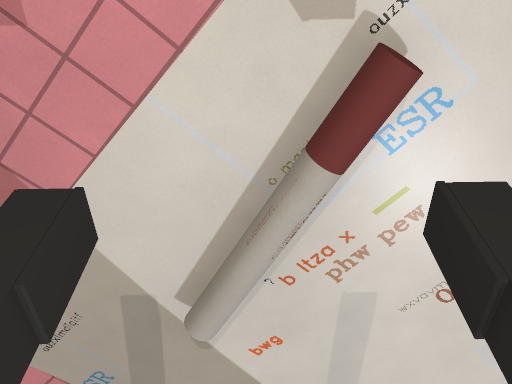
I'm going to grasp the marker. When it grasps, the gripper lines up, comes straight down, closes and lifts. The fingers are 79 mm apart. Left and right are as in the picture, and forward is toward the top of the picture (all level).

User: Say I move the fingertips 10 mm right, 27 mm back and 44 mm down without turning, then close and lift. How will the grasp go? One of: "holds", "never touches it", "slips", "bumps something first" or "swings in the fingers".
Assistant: slips
